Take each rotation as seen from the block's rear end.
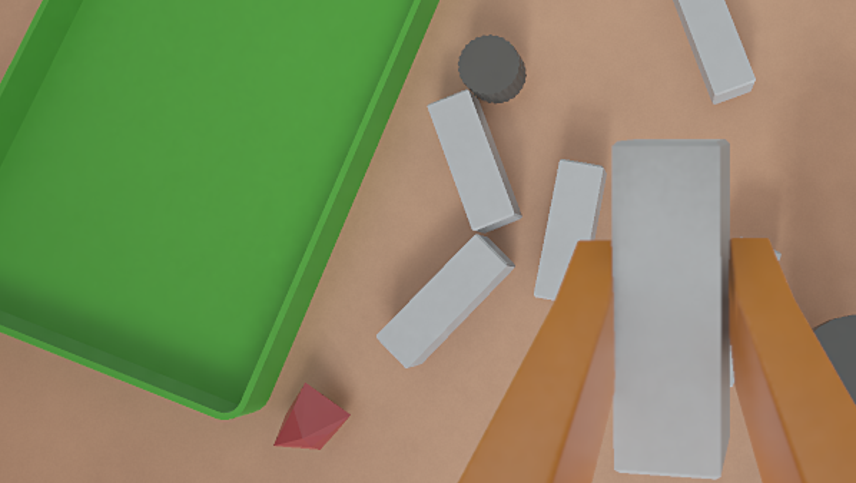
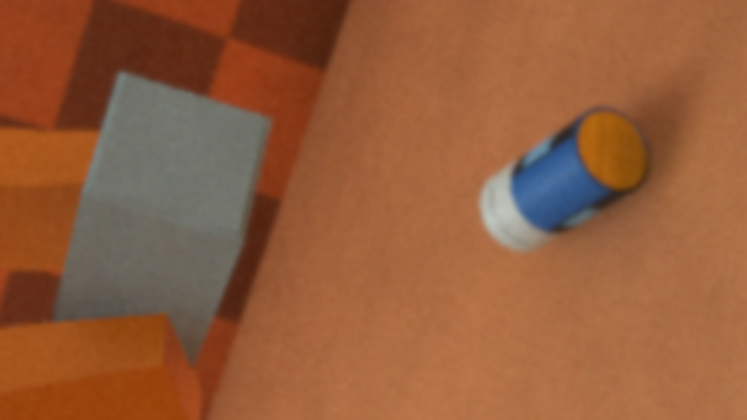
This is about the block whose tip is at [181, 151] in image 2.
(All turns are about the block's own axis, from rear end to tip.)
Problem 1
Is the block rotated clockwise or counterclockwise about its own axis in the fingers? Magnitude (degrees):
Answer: Counterclockwise, 9°
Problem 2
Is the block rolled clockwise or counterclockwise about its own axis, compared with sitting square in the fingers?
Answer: Counterclockwise
